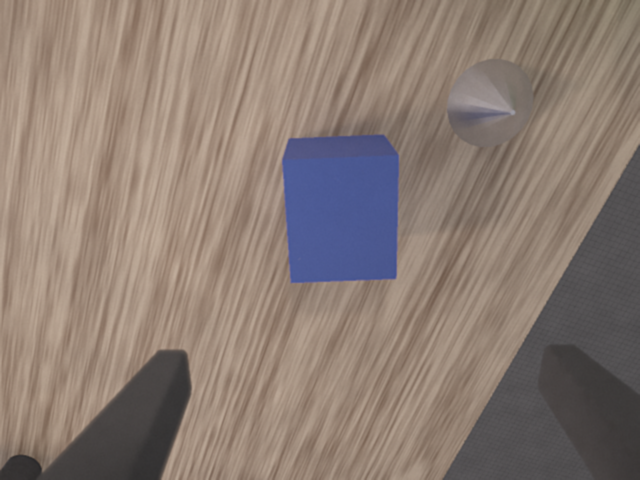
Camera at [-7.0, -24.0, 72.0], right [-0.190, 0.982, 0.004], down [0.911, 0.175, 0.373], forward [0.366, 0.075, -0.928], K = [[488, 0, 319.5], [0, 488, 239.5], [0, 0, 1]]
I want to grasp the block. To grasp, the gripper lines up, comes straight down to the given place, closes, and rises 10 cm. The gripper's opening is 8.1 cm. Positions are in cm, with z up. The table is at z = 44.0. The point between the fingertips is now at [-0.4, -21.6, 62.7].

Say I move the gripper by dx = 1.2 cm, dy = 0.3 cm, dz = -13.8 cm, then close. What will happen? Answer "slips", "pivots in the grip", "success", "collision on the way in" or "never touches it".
success
